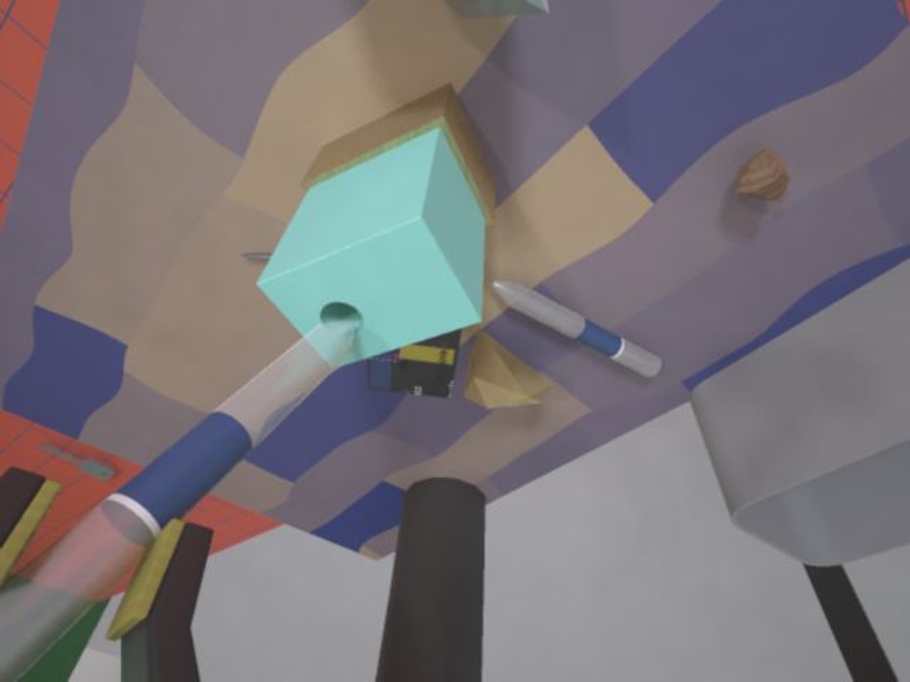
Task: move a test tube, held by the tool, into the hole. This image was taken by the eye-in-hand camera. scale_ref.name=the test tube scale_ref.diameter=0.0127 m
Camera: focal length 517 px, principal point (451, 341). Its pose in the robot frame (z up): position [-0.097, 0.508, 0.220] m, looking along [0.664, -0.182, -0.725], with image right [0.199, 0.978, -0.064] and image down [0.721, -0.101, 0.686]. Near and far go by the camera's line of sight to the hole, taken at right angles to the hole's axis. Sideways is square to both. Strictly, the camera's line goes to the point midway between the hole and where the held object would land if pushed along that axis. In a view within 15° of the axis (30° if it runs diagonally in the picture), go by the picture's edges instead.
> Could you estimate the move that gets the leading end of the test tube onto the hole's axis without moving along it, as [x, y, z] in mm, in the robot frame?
[-2.0, -2.7, 0.0]

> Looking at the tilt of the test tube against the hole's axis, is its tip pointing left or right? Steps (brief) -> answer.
Tip at (351, 324)
50 mm back along its center line: (243, 420)
If it were straight, that would be at (310, 458)
The difference has a component of 74.4 px left
At about 4.24 px/mm, that's 74.4 / 4.24 = 17.5 mm
Its back end leans asin(17.5 / 50) = 20° that way, so its tip points right
Answer: Right

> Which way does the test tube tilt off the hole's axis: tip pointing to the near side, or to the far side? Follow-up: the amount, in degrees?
4° to the far side

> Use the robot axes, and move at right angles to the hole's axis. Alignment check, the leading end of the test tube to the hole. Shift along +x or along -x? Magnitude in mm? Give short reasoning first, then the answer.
Move right ≈ -3.4 mm, along [0.53, 0.85, 0.00]
Move to the far side ≈ -0.3 mm, along [0.85, -0.53, 0.00]
x: -3.4 × 0.53 + -0.3 × 0.85 = -2.1 mm
Answer: 2.1 mm -x

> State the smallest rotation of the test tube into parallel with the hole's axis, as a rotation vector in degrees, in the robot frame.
[-15, 14, 0]
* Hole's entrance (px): (341, 318)
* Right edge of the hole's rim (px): (362, 325)
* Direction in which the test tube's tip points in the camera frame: [0.36, -0.49, 0.79]
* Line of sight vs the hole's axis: 44°
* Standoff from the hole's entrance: 0.7 mm
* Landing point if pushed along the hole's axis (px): (351, 322)
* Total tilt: 21°
